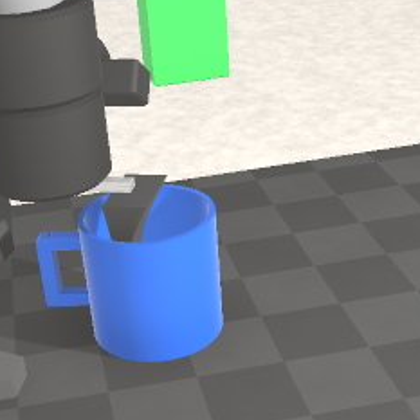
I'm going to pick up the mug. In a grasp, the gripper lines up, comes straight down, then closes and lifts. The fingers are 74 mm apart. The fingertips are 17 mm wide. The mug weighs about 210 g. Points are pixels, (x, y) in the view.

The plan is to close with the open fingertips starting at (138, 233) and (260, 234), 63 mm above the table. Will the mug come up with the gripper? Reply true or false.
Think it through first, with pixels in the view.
Way in: clear.
The fingers overlap it by 16 mm from their tips.
Width at the pads: 5 mm
Once gripped, the pads press on it about 5° from head-on.
Weight: about 210 g
Center of mass: (144, 280), 45 mm horizontally from the middle of where it's gripped
The pads can hold that.
Answer: true
